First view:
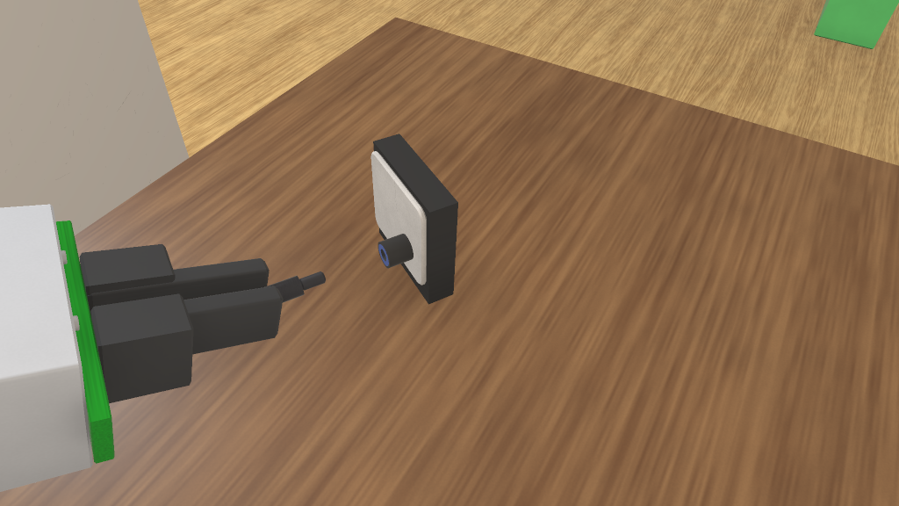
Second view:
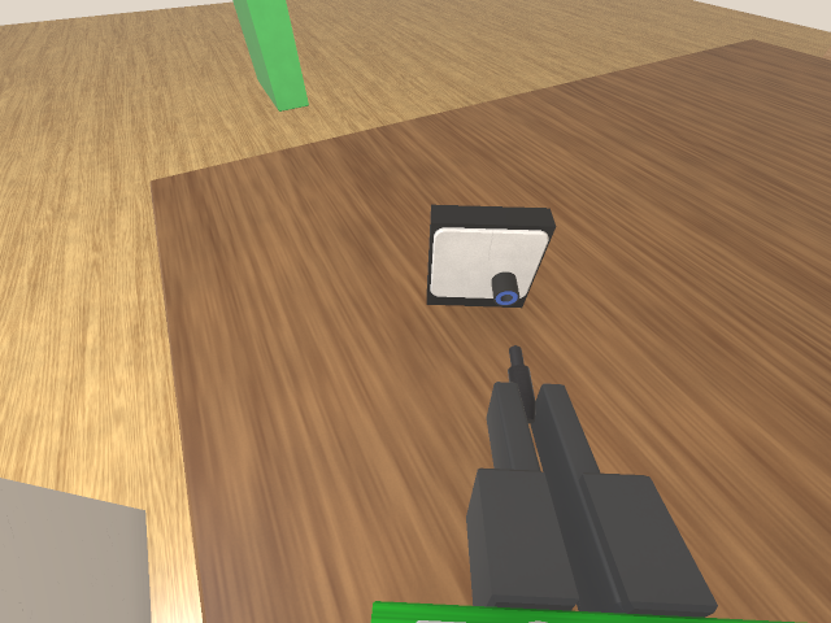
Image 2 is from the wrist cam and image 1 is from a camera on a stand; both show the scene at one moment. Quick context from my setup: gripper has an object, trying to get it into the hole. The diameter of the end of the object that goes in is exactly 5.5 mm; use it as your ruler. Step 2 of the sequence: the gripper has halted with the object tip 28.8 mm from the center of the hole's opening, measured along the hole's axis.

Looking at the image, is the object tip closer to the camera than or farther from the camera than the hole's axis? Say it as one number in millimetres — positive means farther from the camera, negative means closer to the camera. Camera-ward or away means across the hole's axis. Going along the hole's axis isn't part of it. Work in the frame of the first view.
-0.1
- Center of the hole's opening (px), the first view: [383, 255]
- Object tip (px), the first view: [324, 276]
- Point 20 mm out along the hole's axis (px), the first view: [342, 270]
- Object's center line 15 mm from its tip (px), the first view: [291, 288]
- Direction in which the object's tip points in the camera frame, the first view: [0.87, -0.33, 0.36]
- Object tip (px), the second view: [514, 347]
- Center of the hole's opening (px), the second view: [506, 298]
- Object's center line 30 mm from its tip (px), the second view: [525, 413]
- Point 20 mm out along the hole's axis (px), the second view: [512, 331]
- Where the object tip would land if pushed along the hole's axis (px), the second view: [506, 298]
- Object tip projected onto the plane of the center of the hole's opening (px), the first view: [383, 254]
